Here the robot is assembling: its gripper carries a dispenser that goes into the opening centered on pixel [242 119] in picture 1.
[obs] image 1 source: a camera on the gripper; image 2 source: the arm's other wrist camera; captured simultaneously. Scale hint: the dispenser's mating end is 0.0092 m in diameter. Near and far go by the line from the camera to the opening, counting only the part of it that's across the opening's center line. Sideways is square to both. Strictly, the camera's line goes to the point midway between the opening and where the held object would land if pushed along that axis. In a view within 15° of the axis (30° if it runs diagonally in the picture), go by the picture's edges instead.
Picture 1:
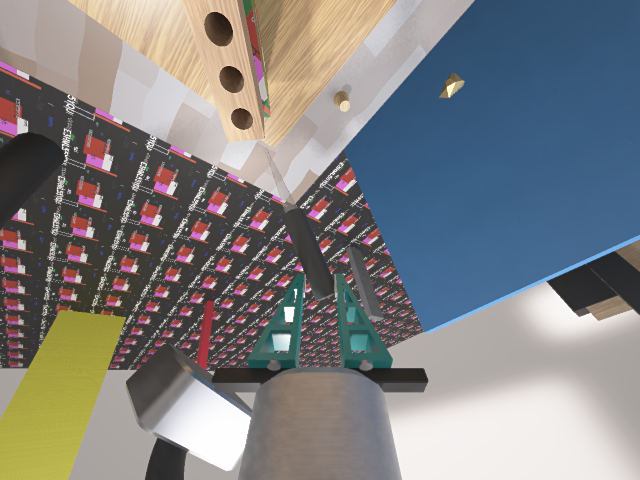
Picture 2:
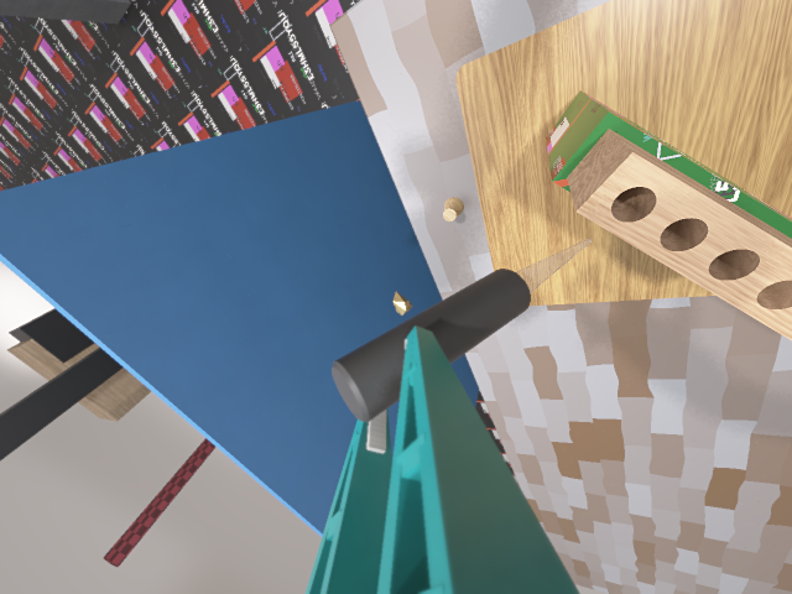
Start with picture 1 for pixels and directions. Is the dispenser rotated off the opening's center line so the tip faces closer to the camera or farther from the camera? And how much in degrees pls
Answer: 26° closer

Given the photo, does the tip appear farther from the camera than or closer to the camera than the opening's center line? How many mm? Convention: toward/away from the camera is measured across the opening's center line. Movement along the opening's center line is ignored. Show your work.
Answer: Picture 1: tip at (265, 148), opening at (242, 119)
Picture 2: tip at (588, 240), opening at (633, 205)
Let g be the gap along the axis, d the offset away from picture 1's camera, and s the offset to the right in picture 1
s ≈ 16.3 mm
In picture 1 it looks 15.1 mm out along the axis: 0.4 g + 0.91 d - 0.09 s = 15.1
In picture 2 it looks 3.9 mm out along the axis: 0.43 g - 0.9 d + 0.09 s = 3.9
Solving: g = 22.8 mm, d = 8.2 mm
Answer: 8.2 mm farther

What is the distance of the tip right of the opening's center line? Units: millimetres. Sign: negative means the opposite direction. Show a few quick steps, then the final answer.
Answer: Tip at (265, 148), opening at (242, 119)
Gap along the axis ≈ 22.8 mm
Pushed straight in, it lands at (264, 133)
Its miss has a component of 23.2 px right
Scale that way ≈ 1.42 px/mm
Offset = 23.2 / 1.42 = 16.3 mm
Answer: 16.3
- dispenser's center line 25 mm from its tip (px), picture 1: (278, 180)
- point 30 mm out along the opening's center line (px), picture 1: (240, 139)
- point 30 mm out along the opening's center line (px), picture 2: (654, 237)
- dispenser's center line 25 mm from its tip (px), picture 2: (553, 263)
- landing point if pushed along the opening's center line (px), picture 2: (582, 217)
